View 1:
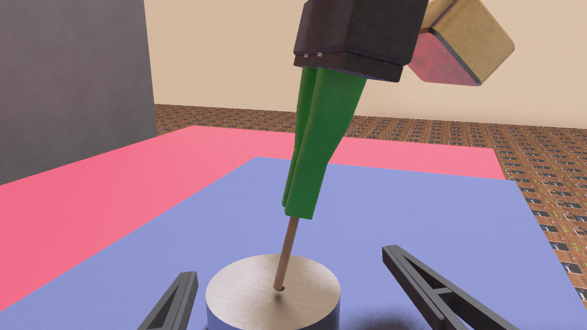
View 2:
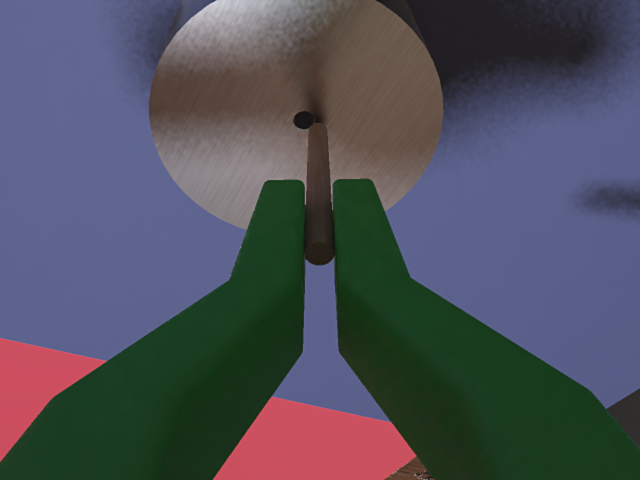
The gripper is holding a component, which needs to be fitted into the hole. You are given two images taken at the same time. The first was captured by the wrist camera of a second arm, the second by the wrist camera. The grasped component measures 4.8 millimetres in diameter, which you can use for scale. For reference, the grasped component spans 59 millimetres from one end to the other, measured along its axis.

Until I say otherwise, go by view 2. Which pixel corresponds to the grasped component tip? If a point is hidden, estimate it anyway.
x=317, y=131

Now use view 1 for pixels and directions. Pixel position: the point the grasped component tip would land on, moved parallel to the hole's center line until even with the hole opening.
x=277, y=292

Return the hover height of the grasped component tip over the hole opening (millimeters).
2.4 mm

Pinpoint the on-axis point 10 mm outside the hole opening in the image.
x=279, y=272

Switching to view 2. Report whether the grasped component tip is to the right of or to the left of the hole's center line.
Right

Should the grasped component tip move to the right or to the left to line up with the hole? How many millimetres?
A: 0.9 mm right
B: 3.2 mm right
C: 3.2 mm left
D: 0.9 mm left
C

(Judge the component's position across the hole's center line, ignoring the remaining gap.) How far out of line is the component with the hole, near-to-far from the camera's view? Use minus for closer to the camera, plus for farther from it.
+1.9 mm

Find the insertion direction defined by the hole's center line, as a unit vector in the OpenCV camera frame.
[-0.05, -0.69, 0.72]

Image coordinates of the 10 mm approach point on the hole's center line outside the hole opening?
x=305, y=143

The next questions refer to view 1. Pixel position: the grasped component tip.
x=277, y=288

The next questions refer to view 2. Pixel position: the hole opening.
x=304, y=120

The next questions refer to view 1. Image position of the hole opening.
x=279, y=288

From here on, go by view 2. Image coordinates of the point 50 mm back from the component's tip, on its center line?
x=319, y=227

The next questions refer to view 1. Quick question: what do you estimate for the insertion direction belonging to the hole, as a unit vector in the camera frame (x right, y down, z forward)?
[0.00, 0.96, 0.29]

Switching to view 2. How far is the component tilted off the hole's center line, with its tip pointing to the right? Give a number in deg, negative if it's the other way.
2

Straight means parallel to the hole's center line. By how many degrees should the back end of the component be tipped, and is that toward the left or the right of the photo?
2°, toward the right.

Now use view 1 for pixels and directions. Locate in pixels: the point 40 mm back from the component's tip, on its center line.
x=294, y=219

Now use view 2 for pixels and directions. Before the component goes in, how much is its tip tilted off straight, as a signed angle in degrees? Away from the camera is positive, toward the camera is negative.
+14°

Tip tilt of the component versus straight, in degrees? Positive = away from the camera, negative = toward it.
+14°

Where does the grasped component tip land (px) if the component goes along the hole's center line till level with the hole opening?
x=317, y=126
